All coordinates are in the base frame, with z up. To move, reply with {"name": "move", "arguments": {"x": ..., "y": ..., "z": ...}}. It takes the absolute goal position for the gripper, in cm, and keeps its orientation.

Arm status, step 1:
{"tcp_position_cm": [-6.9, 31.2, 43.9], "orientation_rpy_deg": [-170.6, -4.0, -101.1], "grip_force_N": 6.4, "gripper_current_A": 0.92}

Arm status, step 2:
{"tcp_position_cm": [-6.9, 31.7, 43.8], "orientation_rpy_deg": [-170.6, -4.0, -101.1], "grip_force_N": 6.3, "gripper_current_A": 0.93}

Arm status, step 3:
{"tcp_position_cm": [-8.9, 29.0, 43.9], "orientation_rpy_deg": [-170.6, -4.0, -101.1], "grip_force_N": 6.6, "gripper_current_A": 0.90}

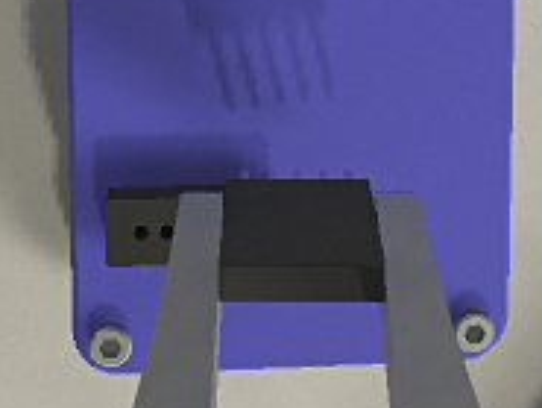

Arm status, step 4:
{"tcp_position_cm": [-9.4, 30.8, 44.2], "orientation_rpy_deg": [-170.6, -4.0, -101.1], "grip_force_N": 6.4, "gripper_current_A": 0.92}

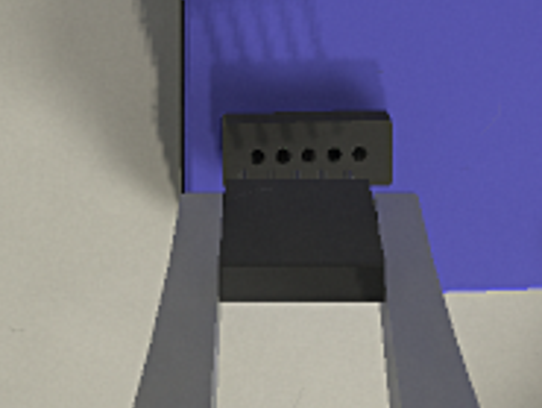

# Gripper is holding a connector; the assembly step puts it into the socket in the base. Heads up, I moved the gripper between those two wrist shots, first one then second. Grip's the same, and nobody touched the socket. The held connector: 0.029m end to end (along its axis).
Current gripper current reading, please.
0.92 A

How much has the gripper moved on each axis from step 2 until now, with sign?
[-2.5, -0.9, 0.4]
